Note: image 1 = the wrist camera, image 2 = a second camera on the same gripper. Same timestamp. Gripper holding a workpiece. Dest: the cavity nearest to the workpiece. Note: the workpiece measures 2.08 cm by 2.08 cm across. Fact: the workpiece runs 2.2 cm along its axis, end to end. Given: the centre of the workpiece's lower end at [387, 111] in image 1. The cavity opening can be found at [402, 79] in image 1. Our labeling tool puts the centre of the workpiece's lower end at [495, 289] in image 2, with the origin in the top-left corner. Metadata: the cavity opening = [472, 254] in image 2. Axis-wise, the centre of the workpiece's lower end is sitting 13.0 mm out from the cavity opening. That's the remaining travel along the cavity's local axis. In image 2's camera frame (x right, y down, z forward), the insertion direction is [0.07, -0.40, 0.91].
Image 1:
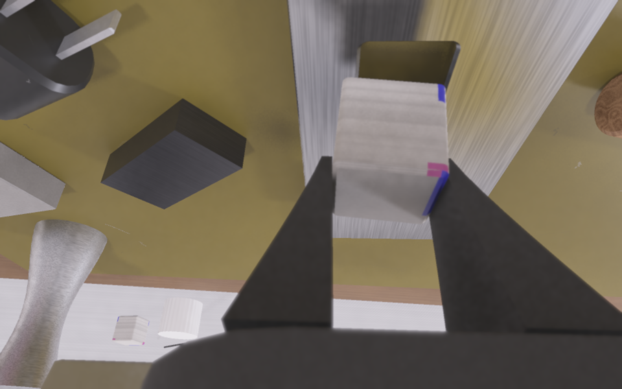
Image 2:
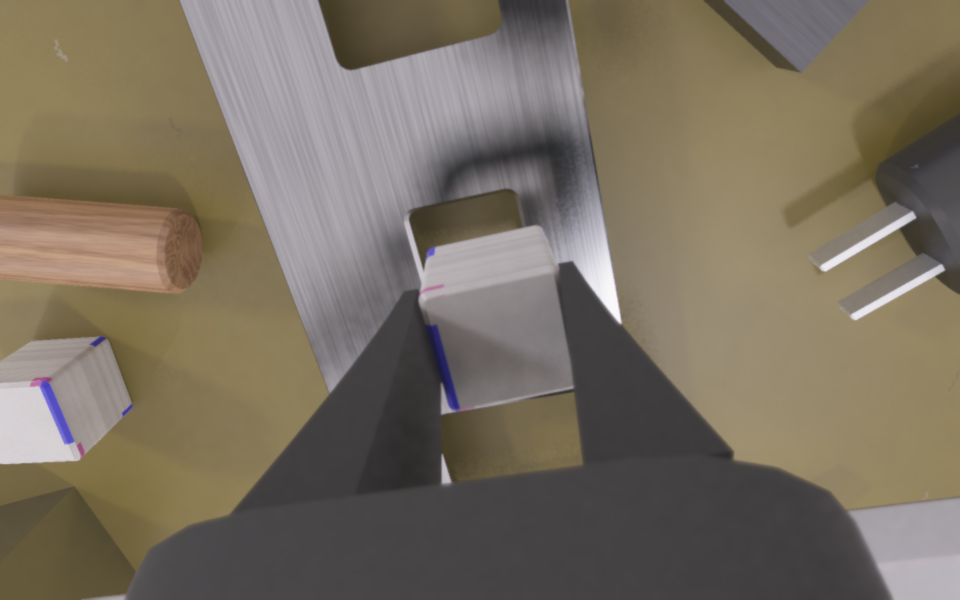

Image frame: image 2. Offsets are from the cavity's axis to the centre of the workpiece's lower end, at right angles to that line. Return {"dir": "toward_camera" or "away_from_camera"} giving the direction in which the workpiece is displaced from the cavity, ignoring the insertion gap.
{"dir": "away_from_camera"}
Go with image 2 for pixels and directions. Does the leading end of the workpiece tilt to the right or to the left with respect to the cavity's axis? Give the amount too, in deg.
Left, 4.8°
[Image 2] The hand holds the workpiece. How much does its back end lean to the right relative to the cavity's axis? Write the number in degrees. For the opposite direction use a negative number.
4.8
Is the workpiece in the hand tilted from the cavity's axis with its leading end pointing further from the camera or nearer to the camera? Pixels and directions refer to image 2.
Further
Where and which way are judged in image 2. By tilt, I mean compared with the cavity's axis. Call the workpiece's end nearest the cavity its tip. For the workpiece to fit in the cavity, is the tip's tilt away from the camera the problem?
Yes
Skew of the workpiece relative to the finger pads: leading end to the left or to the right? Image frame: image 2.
Left
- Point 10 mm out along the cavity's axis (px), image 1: [405, 110]
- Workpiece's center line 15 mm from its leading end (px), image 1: [384, 167]
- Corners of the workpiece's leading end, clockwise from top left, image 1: [347, 77], [441, 84], [421, 141], [343, 134]
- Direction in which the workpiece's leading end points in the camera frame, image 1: [0.12, -0.86, 0.49]
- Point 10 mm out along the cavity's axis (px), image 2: [467, 272]
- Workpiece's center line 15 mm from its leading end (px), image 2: [499, 323]
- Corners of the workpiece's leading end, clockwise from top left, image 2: [431, 251], [537, 228], [556, 324], [456, 345]
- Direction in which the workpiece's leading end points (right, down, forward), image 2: [-0.02, -0.38, 0.92]
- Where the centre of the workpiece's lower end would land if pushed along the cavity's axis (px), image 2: [499, 263]
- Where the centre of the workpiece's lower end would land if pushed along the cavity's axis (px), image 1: [384, 70]
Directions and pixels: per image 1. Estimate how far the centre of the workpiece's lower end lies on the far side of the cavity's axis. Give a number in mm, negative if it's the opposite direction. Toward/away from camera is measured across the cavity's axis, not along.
-3.9
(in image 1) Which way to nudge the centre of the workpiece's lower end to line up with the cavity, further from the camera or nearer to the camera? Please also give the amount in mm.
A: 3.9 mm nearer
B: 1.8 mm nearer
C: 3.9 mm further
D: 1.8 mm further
C
